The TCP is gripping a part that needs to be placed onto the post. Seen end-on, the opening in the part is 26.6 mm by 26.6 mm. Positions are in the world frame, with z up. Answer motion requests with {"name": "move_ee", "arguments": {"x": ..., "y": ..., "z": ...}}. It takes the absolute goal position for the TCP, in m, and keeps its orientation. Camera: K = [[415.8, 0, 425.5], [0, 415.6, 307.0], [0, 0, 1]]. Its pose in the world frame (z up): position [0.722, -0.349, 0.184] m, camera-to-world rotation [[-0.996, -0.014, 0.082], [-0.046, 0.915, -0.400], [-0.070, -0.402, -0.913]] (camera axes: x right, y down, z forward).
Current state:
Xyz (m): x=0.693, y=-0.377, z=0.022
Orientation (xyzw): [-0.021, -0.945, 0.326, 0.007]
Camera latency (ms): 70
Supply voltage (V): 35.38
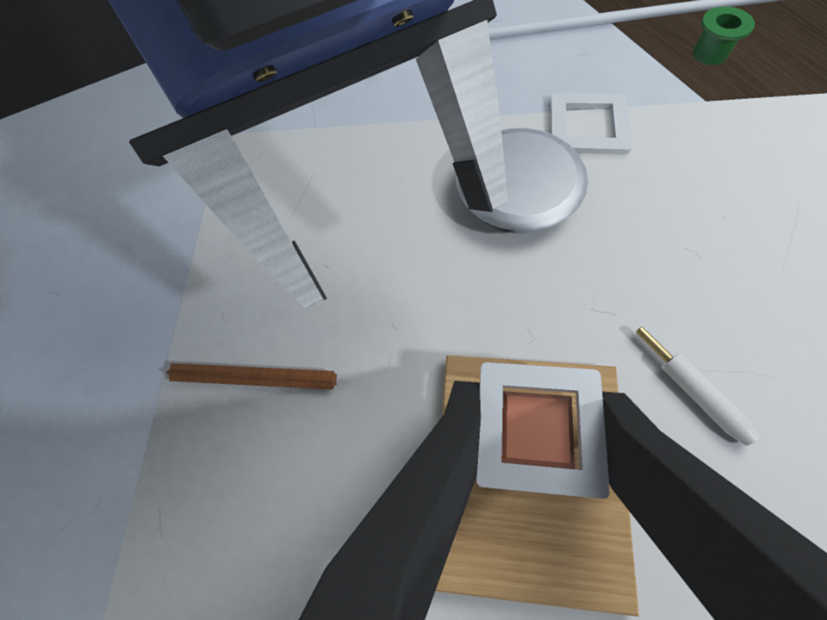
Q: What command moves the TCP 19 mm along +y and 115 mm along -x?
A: {"name": "move_ee", "arguments": {"x": 0.578, "y": -0.358, "z": 0.022}}

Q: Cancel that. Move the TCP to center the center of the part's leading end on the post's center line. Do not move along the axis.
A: {"name": "move_ee", "arguments": {"x": 0.693, "y": -0.377, "z": 0.022}}

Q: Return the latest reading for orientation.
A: [-0.021, -0.945, 0.326, 0.007]
